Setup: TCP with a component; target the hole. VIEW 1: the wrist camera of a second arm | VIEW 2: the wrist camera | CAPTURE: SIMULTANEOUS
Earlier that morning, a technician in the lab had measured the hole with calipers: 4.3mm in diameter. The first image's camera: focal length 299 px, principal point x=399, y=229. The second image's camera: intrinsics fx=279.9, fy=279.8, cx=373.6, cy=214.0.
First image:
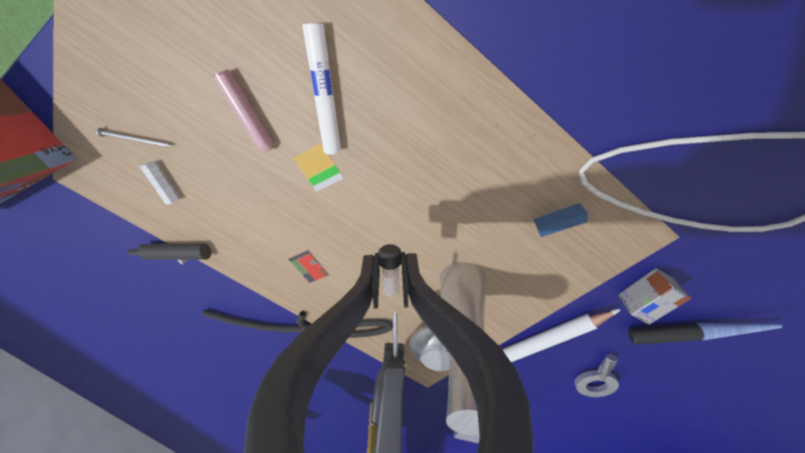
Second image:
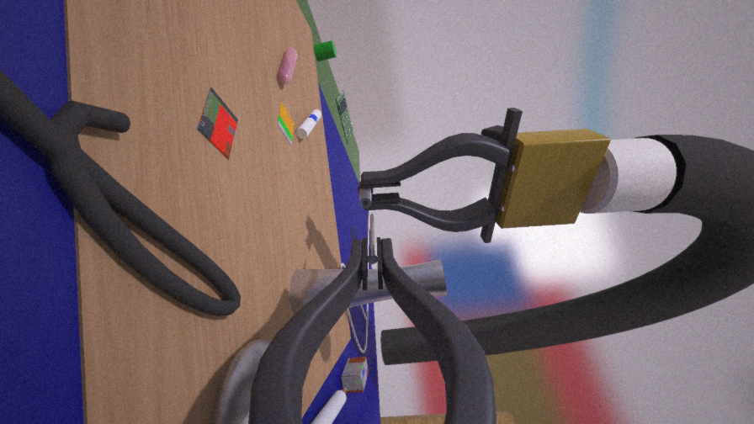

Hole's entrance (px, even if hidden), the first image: x=391, y=290
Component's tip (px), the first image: x=395, y=310
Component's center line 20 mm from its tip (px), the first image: x=395, y=335
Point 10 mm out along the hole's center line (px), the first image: x=392, y=304
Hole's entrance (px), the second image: x=365, y=203
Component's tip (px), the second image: x=372, y=212
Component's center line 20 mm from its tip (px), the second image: x=372, y=229
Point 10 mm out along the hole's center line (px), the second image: x=365, y=210
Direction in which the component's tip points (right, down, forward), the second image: [-0.01, -0.52, 0.85]
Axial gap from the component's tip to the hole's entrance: 10.5 mm
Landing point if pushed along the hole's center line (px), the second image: x=371, y=204
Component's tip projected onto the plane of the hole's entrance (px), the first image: x=394, y=296

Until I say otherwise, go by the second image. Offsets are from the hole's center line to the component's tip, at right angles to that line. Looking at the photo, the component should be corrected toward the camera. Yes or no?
Yes

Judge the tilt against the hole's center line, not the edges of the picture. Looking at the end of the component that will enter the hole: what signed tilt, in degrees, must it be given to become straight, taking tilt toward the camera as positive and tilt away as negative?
2°

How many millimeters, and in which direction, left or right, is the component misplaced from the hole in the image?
4.8 mm, right

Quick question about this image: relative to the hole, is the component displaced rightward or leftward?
It's displaced rightward.

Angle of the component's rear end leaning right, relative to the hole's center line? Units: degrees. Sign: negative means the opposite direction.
0
